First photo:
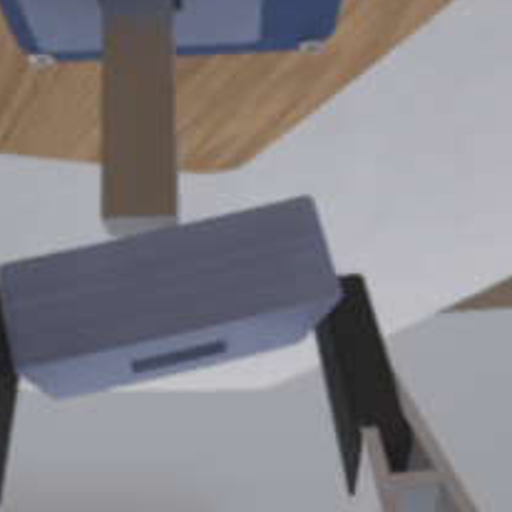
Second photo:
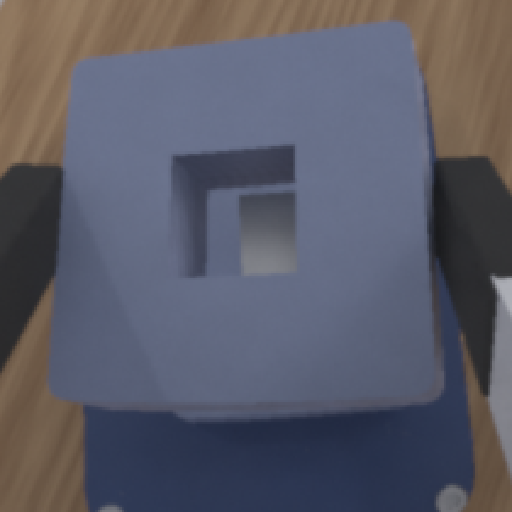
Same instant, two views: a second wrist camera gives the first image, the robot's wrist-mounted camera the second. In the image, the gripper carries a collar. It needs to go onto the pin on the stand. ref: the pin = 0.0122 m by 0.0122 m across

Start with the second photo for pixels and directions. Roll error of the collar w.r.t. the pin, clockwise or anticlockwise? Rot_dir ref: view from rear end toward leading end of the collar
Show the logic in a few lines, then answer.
Across its leading end, its midline runs from (105, 248) to (434, 226)
Matched to the pin, that would run from (105, 257) to (433, 216)
So it's rolled about 3° clockwise
=> clockwise
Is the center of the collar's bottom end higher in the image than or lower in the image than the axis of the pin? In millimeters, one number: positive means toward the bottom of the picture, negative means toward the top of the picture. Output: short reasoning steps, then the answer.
Leading end at (262, 241), pin at (283, 232)
Gap along the axis ≈ 7.8 mm
Pushed straight on, it lands at (265, 254)
Its miss has a component of 22.1 px toward the bottom of the picture
Scale that way ≈ 6.72 px/mm
Offset = 22.1 / 6.72 = 3.3 mm
=> 3.3
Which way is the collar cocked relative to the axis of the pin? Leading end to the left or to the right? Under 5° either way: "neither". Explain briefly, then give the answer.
Leading end at (262, 241)
10 mm back along its center line: (242, 222)
If it were straight, that would be at (259, 220)
The difference has a component of 16.8 px to the left
At about 8.11 px/mm, that's 16.8 / 8.11 = 2.1 mm
Its rear end leans asin(2.1 / 10) = 12° that way, so its leading end points to the right
=> right
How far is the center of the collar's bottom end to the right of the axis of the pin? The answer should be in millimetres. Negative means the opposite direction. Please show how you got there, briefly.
Leading end at (262, 241), pin at (283, 232)
Gap along the axis ≈ 7.8 mm
Pushed straight on, it lands at (265, 254)
Its miss has a component of 18.1 px to the left
Scale that way ≈ 7.05 px/mm
Offset = 18.1 / 7.05 = 2.6 mm
=> -2.6
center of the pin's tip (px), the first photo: (142, 227)
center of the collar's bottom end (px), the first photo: (158, 268)
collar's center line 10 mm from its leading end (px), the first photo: (172, 327)
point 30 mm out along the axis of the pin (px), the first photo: (145, 407)
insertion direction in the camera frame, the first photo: [-0.03, -0.89, 0.45]
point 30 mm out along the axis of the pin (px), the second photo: (276, 161)
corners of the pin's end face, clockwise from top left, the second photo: (238, 195), (322, 188), (329, 270), (242, 276)
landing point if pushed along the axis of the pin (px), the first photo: (157, 221)
